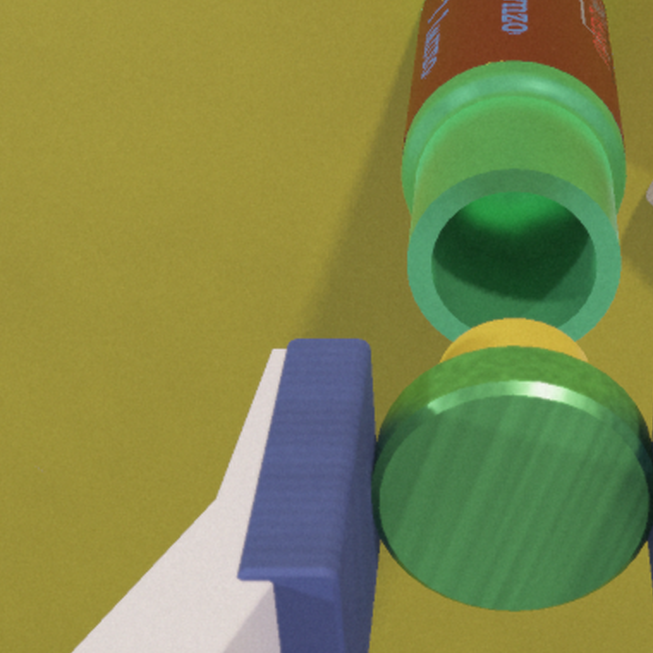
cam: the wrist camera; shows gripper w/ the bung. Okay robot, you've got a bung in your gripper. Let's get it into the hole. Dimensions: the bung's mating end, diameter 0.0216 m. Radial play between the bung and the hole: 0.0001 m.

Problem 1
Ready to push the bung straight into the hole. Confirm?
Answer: Yes. It's lined up and straight, so slide it straight in.
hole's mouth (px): (514, 267)
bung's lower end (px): (514, 387)
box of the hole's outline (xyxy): [431, 191, 597, 338]
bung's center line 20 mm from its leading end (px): (514, 489)
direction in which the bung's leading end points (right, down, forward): [0.00, -0.58, 0.81]
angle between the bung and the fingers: 0°

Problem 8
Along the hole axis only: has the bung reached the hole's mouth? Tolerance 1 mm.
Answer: no
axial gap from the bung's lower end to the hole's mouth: 29 mm
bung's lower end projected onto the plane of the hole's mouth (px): (514, 266)
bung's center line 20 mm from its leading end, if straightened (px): (514, 489)
